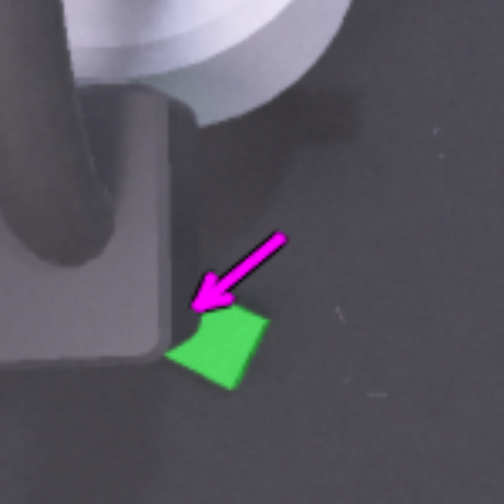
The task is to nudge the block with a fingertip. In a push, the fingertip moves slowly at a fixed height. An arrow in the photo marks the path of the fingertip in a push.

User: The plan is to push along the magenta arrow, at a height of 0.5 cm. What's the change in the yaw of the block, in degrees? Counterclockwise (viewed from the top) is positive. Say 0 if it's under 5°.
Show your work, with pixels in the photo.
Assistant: The push goes from [280, 238] to [199, 305].
In the photo, it goes mostly left.
The center of mass is at [217, 337].
The push's line passes above the center of mass.
Pushing left, above the center of mass, turns it counterclockwise.
Answer: 28
